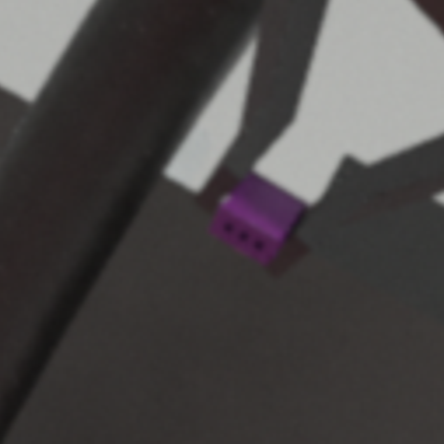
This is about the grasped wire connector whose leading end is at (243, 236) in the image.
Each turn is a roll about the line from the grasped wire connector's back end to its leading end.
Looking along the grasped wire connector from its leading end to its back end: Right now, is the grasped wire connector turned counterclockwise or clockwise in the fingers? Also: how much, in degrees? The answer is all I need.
counterclockwise, 15°

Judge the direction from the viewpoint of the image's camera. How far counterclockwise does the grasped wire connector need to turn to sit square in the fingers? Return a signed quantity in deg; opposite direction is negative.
-15

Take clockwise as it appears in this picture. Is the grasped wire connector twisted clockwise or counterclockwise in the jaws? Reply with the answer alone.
counterclockwise

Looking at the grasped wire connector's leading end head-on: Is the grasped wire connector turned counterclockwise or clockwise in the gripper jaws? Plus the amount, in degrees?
counterclockwise, 15°
